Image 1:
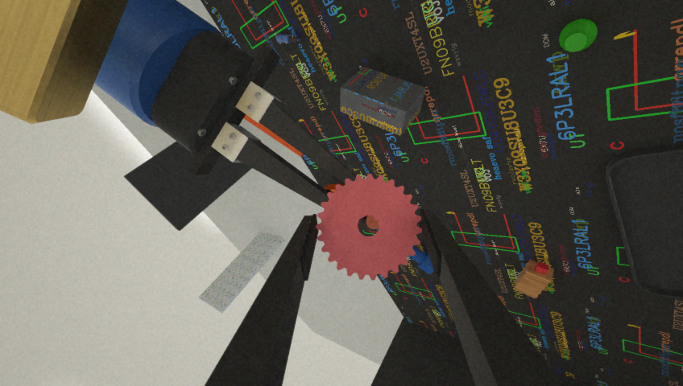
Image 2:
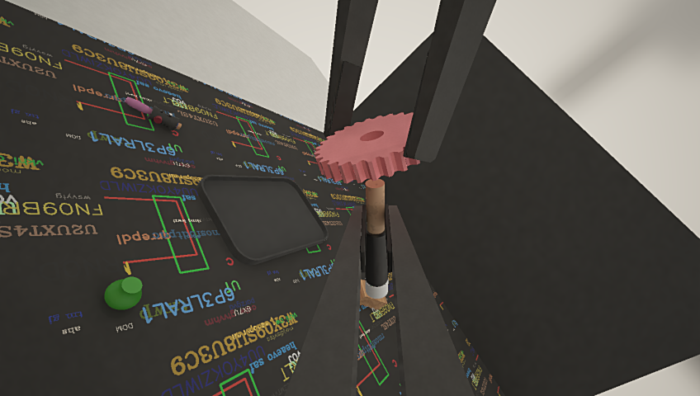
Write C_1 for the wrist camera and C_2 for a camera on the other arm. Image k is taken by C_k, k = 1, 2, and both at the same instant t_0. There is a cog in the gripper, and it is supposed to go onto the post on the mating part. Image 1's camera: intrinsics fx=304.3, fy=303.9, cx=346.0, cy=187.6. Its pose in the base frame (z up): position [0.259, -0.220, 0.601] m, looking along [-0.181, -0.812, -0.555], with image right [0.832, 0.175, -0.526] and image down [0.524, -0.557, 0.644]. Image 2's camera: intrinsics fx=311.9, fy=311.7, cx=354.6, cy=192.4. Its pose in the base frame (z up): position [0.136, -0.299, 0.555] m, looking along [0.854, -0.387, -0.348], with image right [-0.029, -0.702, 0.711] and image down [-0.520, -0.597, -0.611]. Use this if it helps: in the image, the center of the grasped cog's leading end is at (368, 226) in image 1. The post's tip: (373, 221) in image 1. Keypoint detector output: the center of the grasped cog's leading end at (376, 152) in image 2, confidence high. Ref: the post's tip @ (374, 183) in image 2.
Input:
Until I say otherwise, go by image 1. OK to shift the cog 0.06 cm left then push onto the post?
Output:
No. That move goes the wrong way. Swing the cog's rear end 8° left and 10° down in the image, pivoting on its leading end. Shift the cog 0.06 cm right. Then slide it straight on.
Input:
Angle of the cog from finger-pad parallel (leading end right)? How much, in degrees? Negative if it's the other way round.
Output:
0
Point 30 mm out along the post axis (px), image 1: (364, 230)
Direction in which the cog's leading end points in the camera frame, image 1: [0.07, 0.16, 0.98]
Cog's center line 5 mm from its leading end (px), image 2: (373, 140)
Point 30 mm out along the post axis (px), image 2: (373, 113)
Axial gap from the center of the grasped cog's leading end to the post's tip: 1.44 cm
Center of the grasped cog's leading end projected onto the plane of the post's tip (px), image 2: (376, 183)
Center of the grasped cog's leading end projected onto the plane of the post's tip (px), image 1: (372, 222)
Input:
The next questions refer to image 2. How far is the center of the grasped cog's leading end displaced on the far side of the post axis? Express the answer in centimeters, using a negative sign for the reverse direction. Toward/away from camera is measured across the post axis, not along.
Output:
-0.02
